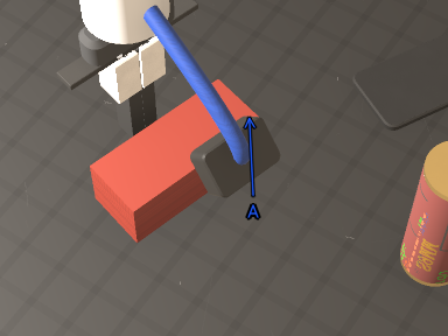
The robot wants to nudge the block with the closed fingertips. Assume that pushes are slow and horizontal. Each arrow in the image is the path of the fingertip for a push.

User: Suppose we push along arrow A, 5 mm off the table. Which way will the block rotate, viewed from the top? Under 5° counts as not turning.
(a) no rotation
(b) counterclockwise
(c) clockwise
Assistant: b
